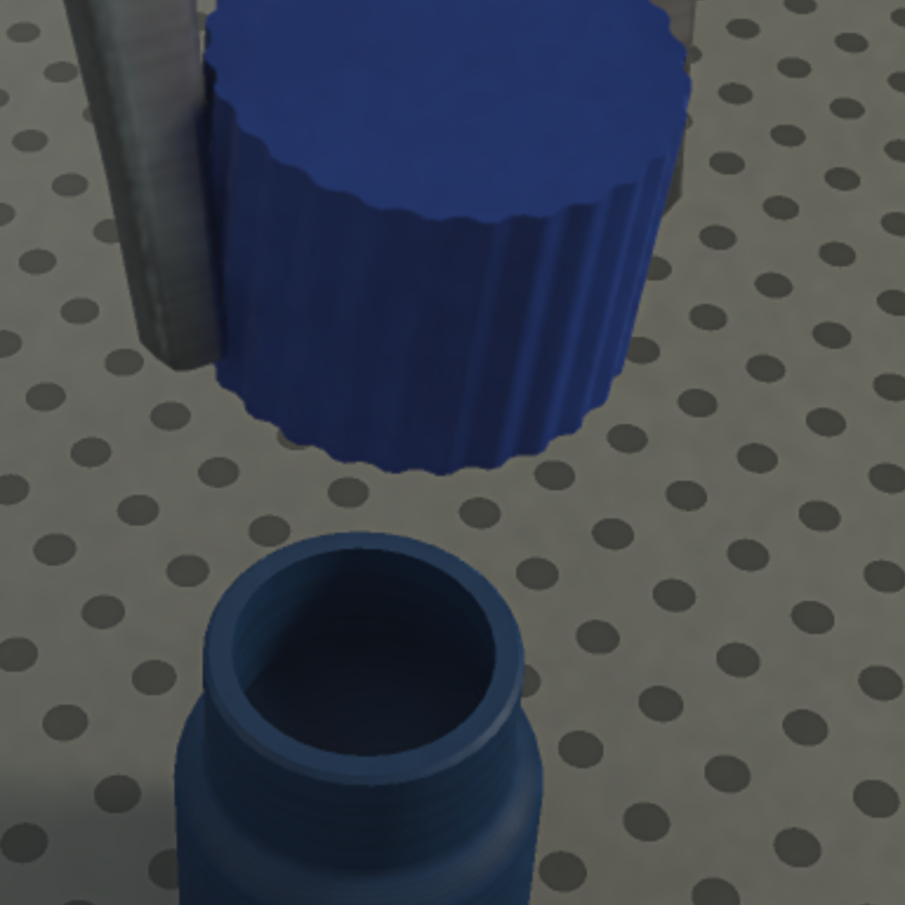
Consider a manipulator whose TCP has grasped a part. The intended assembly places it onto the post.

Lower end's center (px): [408, 305]
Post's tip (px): [363, 648]
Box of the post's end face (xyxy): [210, 532, 518, 774]
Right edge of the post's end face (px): [518, 655]
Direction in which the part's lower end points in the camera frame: [-0.09, 0.70, 0.71]
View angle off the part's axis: 45 deg
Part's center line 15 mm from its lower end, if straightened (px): [416, 155]
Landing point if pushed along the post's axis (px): [389, 680]
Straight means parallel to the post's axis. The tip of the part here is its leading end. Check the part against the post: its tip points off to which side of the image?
Left
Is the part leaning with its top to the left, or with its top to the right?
Top to the right
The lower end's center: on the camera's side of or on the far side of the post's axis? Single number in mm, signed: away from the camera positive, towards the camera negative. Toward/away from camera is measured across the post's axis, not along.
-3.6
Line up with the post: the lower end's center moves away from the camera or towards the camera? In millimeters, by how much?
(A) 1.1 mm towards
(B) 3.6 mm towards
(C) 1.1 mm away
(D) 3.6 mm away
D
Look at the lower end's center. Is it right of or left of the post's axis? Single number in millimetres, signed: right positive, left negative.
2.4
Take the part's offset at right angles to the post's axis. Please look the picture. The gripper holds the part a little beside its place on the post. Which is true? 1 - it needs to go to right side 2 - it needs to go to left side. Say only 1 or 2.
2
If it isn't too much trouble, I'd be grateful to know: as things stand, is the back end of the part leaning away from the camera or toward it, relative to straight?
Toward
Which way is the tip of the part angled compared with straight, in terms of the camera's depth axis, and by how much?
Away from the camera, 2°
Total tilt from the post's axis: 5 deg
